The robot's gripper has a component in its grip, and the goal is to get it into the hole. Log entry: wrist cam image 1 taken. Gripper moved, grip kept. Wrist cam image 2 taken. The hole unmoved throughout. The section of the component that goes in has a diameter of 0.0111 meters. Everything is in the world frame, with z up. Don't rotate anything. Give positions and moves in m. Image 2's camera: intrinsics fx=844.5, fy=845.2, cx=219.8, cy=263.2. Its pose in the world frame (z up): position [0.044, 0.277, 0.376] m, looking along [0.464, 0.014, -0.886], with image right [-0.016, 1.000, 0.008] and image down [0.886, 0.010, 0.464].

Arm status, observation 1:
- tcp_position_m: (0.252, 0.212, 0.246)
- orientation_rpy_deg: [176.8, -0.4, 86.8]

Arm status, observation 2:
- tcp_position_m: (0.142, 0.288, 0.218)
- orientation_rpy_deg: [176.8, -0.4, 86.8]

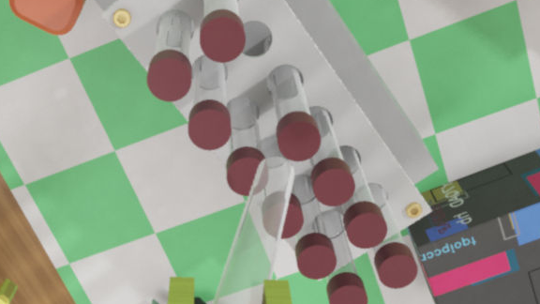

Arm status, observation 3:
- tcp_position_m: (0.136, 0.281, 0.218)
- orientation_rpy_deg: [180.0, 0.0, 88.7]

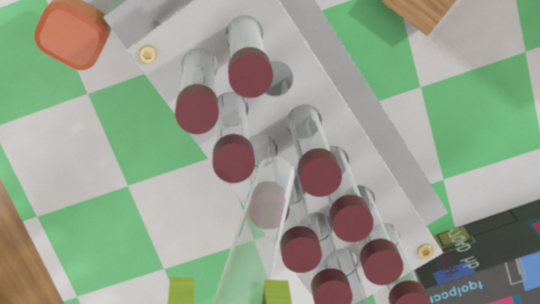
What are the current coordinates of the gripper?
(0.136, 0.281, 0.218)
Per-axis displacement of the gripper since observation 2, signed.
(-0.006, -0.007, 0.000)
